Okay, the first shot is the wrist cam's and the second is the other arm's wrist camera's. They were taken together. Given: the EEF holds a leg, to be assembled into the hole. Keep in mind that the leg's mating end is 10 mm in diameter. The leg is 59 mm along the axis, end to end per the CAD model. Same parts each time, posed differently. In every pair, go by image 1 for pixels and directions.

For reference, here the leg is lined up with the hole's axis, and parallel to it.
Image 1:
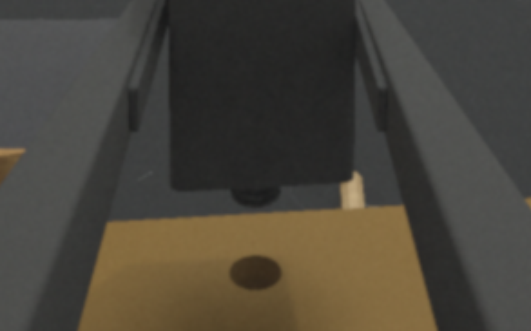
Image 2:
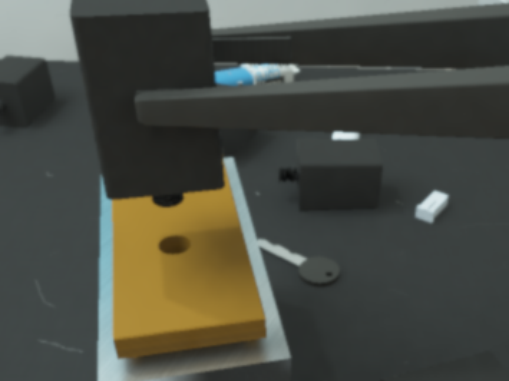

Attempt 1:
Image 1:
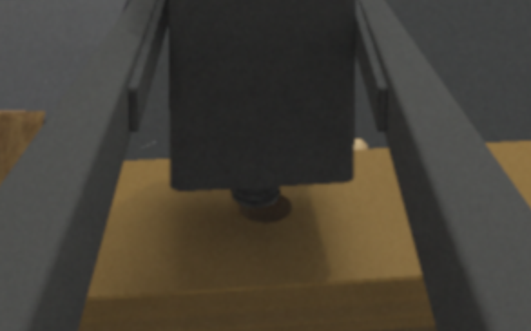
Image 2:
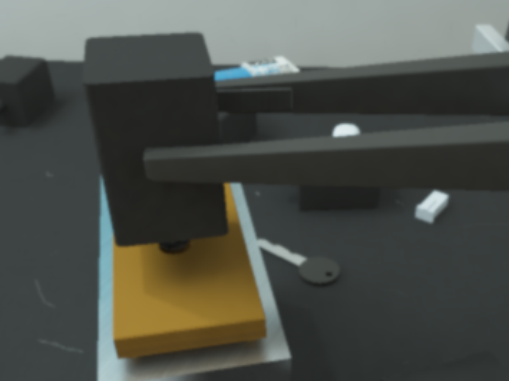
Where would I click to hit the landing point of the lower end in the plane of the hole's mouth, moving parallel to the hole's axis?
[255, 206]

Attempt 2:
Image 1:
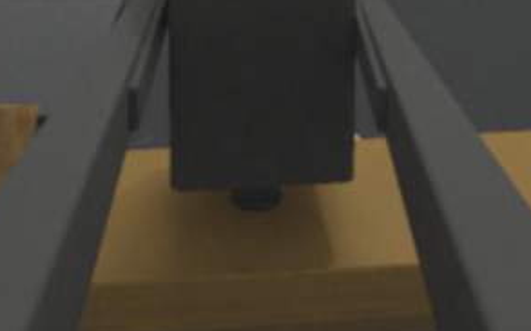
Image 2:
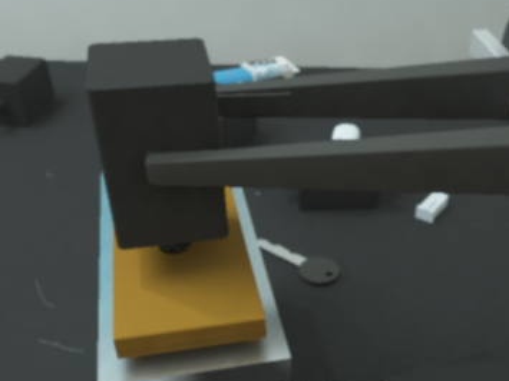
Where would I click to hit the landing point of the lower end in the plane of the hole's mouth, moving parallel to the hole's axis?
[255, 196]

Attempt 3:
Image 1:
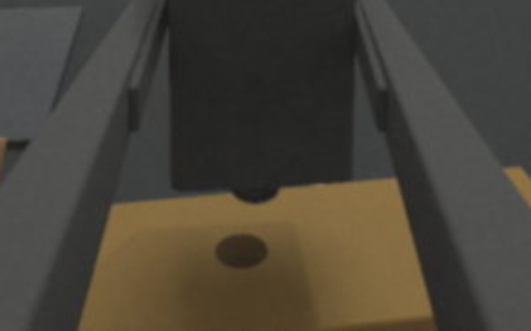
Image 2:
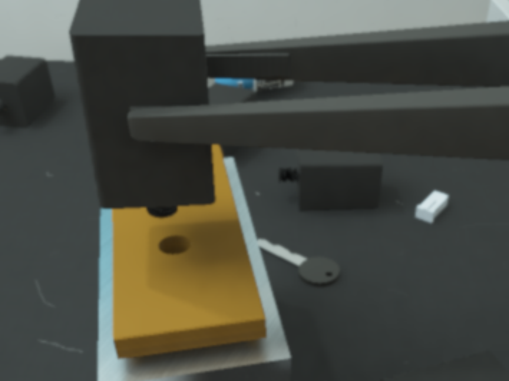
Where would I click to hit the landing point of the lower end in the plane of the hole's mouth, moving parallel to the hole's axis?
[255, 241]

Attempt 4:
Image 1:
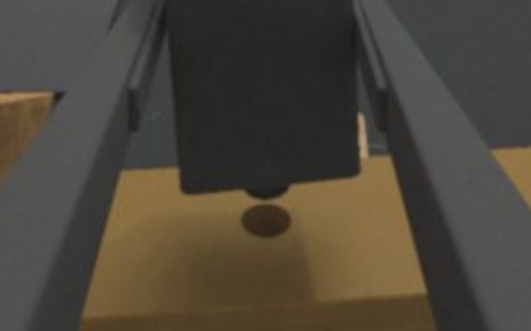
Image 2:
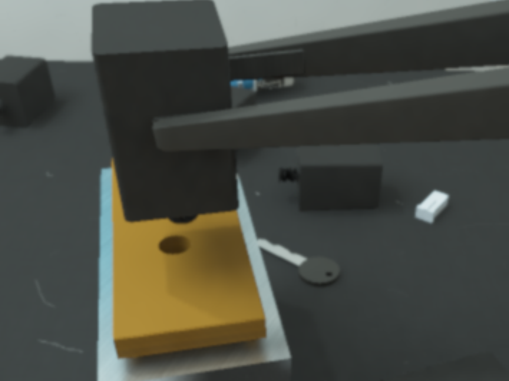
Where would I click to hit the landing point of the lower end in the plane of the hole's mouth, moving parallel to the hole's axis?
[266, 232]

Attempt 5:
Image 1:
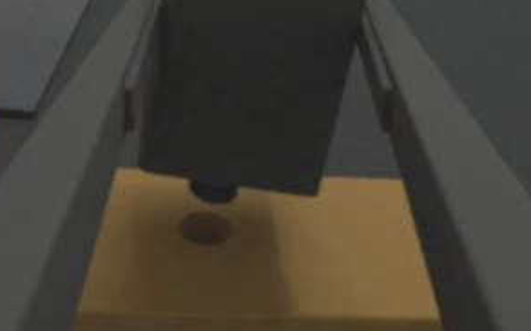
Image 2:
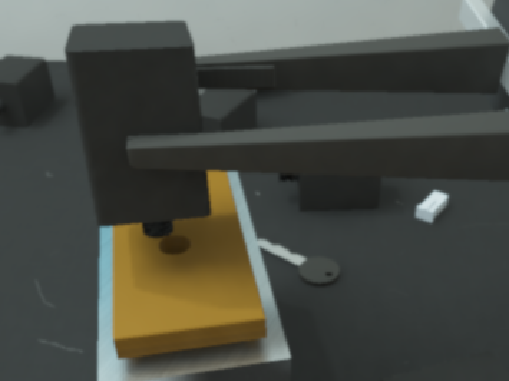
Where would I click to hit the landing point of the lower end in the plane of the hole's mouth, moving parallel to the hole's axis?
[210, 214]
